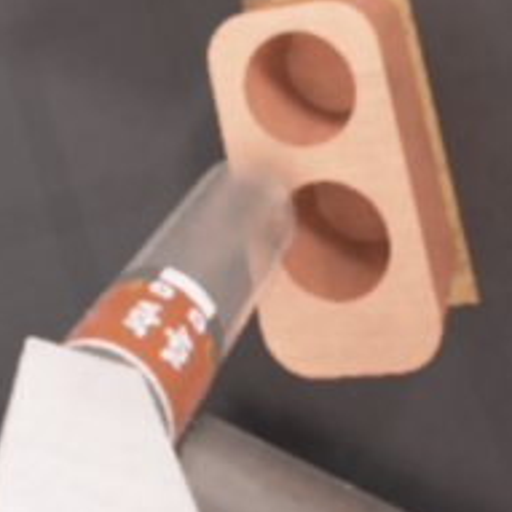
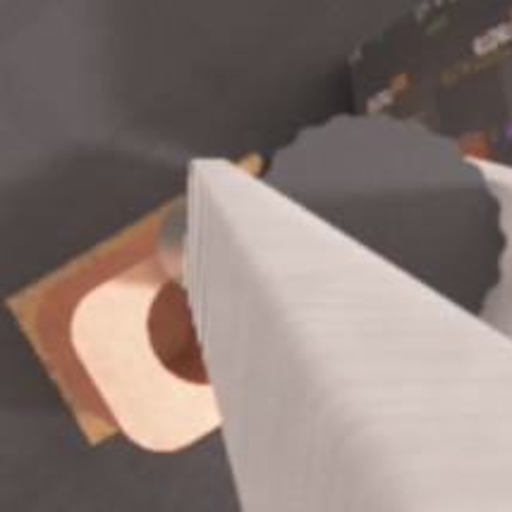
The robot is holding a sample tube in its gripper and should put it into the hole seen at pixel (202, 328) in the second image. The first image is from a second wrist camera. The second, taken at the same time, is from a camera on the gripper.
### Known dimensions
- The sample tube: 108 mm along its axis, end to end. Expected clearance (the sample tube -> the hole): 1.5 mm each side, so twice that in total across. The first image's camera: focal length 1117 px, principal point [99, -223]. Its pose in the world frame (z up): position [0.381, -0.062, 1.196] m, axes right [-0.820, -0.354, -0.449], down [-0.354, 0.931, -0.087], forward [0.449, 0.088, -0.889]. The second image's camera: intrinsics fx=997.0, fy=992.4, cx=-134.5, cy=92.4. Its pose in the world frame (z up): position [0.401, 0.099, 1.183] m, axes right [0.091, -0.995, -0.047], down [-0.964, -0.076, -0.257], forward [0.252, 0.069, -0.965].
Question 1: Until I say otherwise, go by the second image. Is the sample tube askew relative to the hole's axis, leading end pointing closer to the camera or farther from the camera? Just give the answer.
Farther

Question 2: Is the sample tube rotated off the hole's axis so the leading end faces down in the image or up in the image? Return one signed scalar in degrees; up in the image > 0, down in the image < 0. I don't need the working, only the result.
1

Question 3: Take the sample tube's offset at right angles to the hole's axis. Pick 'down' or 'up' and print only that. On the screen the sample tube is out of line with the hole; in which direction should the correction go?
down

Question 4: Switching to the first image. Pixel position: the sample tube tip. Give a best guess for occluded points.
[245, 209]

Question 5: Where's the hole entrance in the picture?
[331, 240]

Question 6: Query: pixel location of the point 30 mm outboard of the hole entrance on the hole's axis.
[304, 283]

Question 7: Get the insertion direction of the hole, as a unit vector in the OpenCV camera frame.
[0.36, 0.11, 0.93]

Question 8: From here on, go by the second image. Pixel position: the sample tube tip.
[208, 244]

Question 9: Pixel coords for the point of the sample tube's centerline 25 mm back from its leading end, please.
[231, 242]

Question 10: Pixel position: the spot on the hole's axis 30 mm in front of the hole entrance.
[253, 336]

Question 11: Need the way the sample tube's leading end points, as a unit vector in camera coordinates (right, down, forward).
[0.15, 0.16, 0.97]

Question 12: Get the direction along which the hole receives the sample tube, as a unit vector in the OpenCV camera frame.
[0.00, 0.18, 0.98]

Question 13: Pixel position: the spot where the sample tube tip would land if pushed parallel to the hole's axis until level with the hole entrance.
[199, 245]

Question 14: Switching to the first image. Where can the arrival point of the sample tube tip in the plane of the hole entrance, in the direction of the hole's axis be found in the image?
[252, 203]
